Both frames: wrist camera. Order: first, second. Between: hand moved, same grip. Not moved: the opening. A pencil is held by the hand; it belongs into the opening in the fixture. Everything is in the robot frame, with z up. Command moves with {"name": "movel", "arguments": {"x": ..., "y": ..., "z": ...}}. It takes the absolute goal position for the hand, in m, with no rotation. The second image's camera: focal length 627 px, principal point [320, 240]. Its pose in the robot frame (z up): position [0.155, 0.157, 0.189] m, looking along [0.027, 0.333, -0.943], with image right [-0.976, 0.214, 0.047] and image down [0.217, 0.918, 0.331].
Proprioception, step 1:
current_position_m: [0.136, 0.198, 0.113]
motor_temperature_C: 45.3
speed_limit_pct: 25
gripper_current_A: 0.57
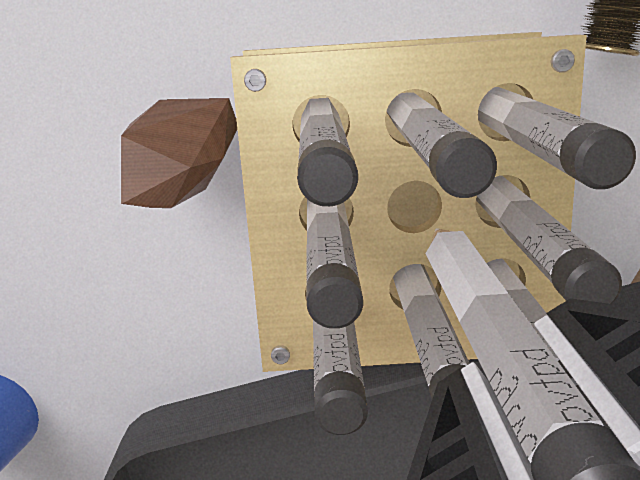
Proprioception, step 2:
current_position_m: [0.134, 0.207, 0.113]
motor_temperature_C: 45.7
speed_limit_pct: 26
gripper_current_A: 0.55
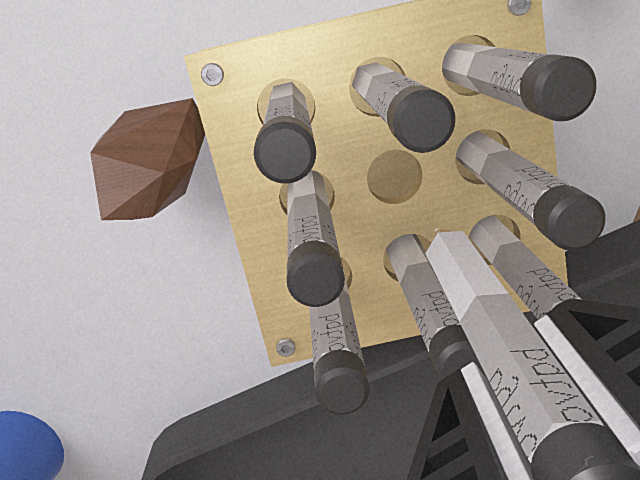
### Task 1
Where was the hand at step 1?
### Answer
[0.136, 0.198, 0.113]

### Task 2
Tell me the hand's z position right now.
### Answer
0.113

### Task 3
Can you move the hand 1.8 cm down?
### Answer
{"name": "movel", "arguments": {"x": 0.134, "y": 0.207, "z": 0.095}}
